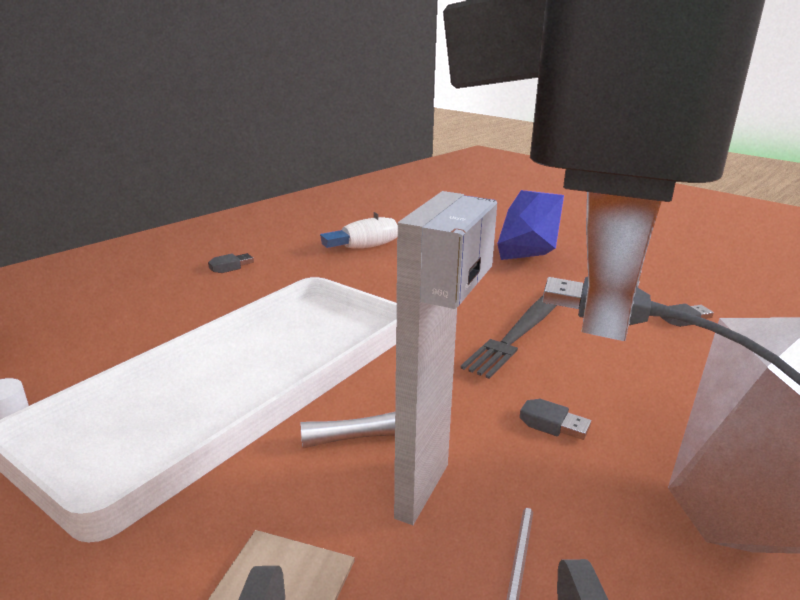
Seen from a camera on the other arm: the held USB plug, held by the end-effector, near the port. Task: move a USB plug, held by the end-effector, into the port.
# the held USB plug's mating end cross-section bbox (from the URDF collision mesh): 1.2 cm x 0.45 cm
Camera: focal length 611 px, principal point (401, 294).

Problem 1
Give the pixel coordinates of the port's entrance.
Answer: (474, 270)
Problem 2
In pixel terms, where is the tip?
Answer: (545, 289)
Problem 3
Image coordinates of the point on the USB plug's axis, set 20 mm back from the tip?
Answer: (606, 300)
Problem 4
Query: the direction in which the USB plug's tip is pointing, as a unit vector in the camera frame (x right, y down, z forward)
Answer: [-0.95, -0.19, 0.27]
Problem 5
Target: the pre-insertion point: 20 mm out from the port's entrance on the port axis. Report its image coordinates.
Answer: (531, 281)
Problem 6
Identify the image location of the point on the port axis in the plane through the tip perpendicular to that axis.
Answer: (544, 283)
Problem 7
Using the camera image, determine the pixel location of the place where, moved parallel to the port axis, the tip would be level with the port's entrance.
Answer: (476, 276)
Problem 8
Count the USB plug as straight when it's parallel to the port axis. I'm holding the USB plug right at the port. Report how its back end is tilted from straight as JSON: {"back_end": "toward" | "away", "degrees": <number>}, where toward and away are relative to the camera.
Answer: {"back_end": "away", "degrees": 6}
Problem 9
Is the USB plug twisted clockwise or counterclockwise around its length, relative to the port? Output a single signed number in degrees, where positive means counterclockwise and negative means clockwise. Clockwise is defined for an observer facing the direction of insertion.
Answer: 0
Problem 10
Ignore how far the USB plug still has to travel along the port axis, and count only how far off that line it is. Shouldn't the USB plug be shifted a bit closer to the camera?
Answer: Yes
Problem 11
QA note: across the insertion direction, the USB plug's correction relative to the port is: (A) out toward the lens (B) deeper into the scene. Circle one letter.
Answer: A
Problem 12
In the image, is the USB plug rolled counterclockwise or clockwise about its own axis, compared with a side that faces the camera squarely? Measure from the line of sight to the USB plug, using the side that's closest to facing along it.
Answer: Counterclockwise
